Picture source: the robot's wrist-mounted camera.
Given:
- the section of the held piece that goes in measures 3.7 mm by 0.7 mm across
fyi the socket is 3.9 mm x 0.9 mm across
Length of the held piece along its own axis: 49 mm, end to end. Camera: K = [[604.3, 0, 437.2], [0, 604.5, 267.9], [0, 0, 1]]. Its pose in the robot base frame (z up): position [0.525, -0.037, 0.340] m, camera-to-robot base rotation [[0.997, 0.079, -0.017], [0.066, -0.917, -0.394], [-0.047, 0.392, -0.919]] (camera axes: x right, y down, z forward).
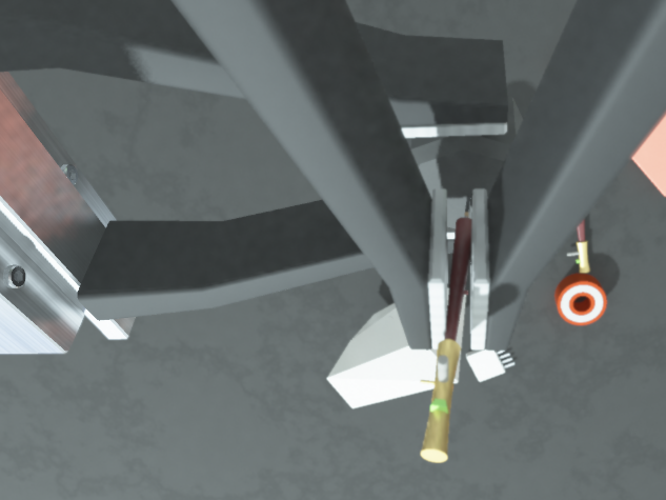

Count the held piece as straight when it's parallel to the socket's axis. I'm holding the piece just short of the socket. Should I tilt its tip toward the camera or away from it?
Away from the camera.
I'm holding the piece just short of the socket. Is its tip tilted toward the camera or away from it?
Toward the camera.
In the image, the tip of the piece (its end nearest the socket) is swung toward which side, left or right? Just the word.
right
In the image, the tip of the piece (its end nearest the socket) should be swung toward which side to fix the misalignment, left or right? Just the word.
left
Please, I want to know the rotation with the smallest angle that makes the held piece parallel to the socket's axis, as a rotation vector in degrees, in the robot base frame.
[-3, 5, 3]
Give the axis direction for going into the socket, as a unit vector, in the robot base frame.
[-0.05, 0.50, -0.86]
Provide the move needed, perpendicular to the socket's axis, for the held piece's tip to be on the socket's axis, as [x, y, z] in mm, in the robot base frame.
[1.0, 0.1, 0.0]
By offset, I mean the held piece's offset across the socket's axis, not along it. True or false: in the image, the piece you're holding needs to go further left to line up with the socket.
False
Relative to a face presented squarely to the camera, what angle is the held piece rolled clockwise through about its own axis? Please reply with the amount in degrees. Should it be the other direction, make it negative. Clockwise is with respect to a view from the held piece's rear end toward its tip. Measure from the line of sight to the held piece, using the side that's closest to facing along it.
-4
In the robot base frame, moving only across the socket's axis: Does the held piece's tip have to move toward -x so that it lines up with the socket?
No
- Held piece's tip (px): (468, 201)
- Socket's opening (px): (474, 200)
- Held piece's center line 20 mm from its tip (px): (456, 290)
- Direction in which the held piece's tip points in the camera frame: [0.13, -0.82, 0.56]
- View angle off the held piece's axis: 49°
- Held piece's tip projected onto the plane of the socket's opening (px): (468, 200)
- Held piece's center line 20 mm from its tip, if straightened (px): (469, 288)
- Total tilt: 7°
